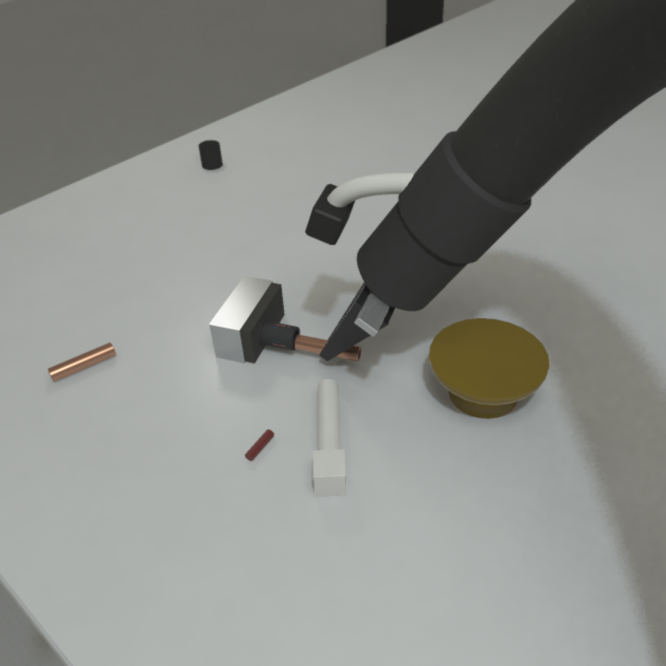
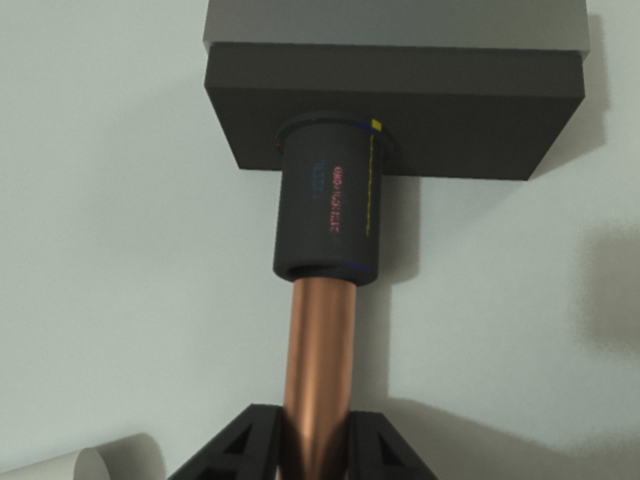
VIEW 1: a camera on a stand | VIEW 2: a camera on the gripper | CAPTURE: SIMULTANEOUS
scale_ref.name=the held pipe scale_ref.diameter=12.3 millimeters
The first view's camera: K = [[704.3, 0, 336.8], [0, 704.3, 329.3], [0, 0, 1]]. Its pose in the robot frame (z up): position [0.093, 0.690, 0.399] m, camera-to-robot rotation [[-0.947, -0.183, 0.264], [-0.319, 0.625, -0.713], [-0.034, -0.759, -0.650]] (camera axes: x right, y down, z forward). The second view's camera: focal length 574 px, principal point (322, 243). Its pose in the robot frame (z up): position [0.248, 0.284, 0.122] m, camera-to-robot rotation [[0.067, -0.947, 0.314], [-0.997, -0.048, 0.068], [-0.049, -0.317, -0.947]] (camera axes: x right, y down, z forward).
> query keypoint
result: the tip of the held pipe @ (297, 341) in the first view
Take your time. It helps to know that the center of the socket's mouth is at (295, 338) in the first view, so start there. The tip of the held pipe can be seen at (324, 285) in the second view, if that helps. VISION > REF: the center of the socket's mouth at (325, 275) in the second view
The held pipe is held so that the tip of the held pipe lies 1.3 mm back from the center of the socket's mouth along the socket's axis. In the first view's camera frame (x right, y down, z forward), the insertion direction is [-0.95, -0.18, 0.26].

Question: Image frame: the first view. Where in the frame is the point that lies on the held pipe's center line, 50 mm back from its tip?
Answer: (355, 353)

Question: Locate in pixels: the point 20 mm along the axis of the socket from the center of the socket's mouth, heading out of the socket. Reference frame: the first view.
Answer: (318, 343)

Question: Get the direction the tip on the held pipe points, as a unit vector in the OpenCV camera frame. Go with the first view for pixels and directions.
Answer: [-0.95, -0.18, 0.26]

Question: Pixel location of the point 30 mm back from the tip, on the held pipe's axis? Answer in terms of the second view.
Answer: (313, 448)

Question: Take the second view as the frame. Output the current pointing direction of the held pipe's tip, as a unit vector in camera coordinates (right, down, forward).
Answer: [0.07, -0.95, 0.31]

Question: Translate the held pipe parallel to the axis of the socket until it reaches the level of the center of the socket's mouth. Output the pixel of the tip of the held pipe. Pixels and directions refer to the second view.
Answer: (325, 279)

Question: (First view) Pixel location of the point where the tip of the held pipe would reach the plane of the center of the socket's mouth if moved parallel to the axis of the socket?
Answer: (296, 341)

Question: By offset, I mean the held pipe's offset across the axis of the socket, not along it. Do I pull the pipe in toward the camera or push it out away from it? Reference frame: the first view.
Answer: Pull it in toward the camera, 2 mm.

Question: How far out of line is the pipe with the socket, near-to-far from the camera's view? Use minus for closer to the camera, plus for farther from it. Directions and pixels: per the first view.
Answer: +2 mm

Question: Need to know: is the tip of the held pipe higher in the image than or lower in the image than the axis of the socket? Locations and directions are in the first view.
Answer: Lower

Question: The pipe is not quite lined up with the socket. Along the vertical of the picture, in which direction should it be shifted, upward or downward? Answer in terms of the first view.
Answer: Upward
